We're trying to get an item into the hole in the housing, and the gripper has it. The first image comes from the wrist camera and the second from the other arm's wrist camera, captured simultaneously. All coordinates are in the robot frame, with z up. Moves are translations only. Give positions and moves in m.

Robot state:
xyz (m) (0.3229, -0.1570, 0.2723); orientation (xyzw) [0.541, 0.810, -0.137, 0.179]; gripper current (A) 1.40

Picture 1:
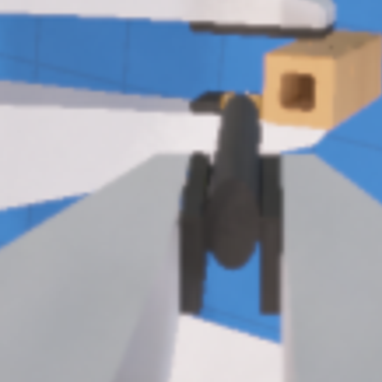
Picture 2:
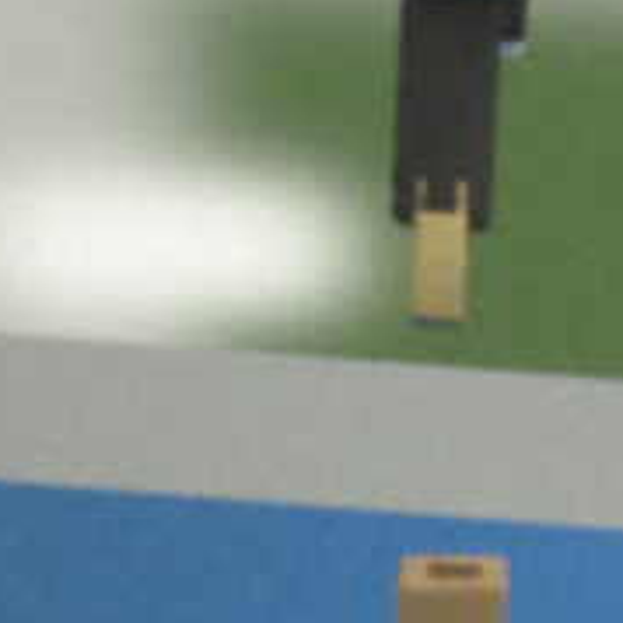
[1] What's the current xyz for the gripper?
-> (0.3229, -0.1570, 0.2723)
